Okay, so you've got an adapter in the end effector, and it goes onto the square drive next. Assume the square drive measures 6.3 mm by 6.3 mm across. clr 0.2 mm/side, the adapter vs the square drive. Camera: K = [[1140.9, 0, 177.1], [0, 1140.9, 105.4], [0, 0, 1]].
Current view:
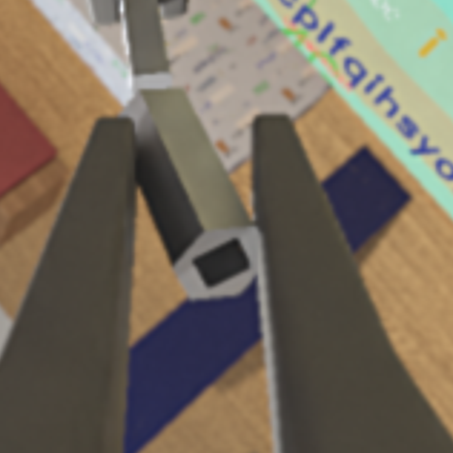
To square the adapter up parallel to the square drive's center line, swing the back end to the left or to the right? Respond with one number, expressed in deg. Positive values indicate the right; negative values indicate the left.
-10.6
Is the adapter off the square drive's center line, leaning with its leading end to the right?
No
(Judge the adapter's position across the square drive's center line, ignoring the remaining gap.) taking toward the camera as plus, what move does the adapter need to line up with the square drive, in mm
-2.6 mm
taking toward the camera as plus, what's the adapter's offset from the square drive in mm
+2.6 mm
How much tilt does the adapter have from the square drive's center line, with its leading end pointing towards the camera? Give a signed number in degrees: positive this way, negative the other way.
-4.5
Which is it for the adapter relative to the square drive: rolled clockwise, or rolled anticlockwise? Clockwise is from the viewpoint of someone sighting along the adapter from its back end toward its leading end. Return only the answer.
Anticlockwise
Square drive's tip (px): (152, 89)
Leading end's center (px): (155, 119)
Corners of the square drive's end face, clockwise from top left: (131, 76), (171, 72), (172, 102), (133, 105)
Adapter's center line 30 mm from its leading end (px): (217, 252)
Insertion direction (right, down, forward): [-0.12, -0.67, 0.73]
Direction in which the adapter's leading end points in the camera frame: [-0.29, -0.57, 0.77]
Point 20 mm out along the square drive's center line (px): (165, 179)
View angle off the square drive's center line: 41.9°
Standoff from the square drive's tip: 9.9 mm
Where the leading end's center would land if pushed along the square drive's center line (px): (148, 77)
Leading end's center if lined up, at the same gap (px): (158, 131)
